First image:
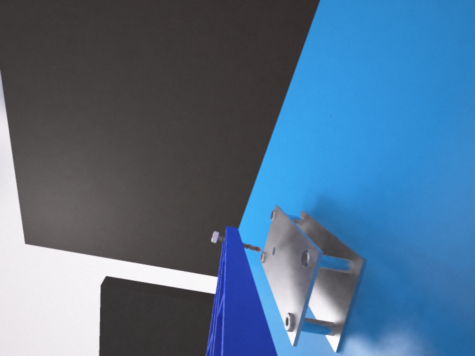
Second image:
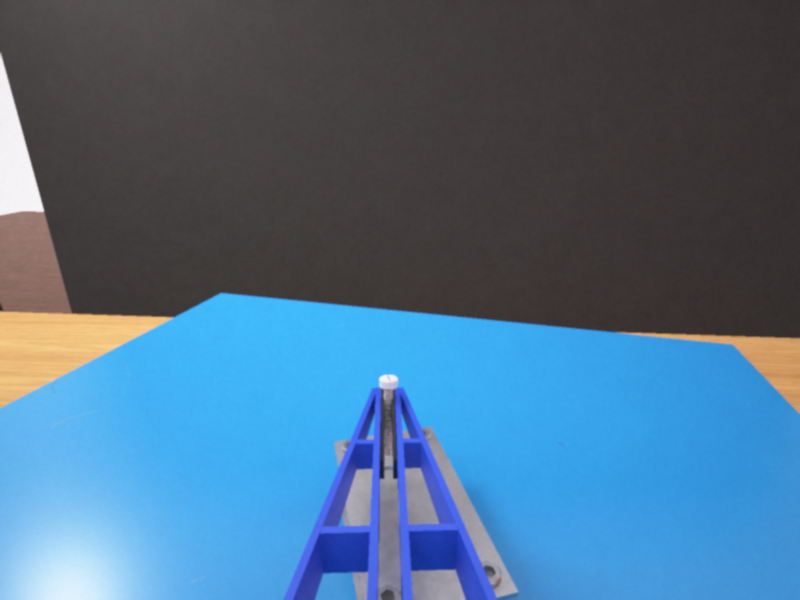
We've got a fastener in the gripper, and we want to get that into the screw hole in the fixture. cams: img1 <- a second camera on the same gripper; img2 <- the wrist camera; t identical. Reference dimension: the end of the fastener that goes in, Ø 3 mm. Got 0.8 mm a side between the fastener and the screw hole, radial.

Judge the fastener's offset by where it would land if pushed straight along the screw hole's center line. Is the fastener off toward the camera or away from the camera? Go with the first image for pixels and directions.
toward the camera
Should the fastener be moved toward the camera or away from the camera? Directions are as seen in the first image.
away from the camera
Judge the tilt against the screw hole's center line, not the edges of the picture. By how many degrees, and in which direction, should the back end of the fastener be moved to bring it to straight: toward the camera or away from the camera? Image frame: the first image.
5°, toward the camera
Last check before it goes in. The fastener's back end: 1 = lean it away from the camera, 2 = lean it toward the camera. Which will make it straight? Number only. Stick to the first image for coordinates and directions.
2
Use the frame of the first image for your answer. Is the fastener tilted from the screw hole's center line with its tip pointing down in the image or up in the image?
down
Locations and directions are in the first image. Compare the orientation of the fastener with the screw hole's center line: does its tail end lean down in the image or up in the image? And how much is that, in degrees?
up, 5 degrees
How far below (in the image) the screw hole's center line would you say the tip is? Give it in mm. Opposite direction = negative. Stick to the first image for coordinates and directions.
+0.8
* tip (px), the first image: [260, 250]
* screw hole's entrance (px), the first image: [273, 251]
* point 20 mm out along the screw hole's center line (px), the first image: [237, 244]
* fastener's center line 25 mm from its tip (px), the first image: [215, 237]
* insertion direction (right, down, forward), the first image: [0.97, 0.21, 0.11]
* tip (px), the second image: [387, 454]
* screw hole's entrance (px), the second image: [388, 470]
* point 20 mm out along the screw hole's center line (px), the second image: [387, 420]
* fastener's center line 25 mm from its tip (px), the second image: [388, 383]
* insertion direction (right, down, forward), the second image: [0.00, 0.94, 0.35]
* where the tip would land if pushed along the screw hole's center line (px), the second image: [387, 473]
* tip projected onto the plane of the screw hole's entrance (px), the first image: [274, 252]
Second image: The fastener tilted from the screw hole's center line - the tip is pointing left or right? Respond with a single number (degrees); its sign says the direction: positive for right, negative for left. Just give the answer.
-2
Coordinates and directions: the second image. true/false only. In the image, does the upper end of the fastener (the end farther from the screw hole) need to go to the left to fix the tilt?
true
